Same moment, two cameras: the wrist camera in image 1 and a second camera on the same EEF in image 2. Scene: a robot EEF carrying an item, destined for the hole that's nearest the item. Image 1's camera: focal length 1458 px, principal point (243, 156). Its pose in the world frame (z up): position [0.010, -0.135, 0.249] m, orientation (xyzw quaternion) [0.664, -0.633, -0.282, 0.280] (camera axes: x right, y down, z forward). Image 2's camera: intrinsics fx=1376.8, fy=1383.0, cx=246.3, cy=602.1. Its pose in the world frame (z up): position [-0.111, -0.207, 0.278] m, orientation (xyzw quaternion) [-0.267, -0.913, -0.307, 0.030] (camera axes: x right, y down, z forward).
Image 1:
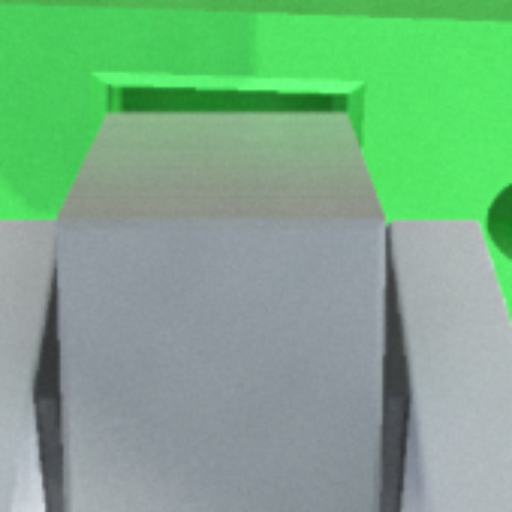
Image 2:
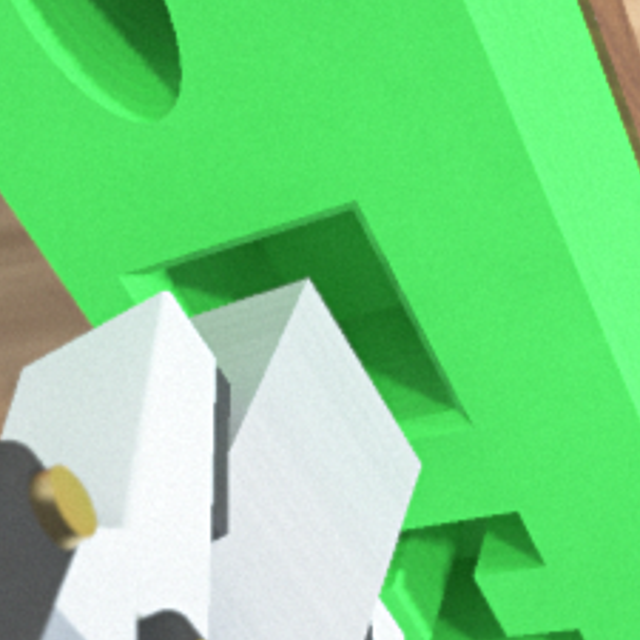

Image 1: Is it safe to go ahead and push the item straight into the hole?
Not yet. Turn the item 2 degrees clockwise, as seen from its back end. Then slide it straight in.
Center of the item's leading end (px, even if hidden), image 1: (227, 227)
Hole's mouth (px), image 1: (223, 209)
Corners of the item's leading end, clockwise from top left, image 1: (113, 117), (340, 117), (337, 332), (118, 332)
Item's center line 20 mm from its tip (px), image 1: (225, 284)
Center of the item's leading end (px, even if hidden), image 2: (268, 399)
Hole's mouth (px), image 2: (296, 352)
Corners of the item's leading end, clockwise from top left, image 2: (123, 342), (307, 281), (414, 457), (236, 498)
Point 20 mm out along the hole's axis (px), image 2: (241, 475)
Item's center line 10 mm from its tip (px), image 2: (240, 463)
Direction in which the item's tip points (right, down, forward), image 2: [0.30, -0.74, 0.60]
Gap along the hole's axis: 9 mm
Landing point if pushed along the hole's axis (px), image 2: (291, 349)
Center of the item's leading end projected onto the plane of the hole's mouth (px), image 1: (228, 206)
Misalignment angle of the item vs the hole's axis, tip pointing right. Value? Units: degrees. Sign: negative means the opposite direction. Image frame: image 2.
0
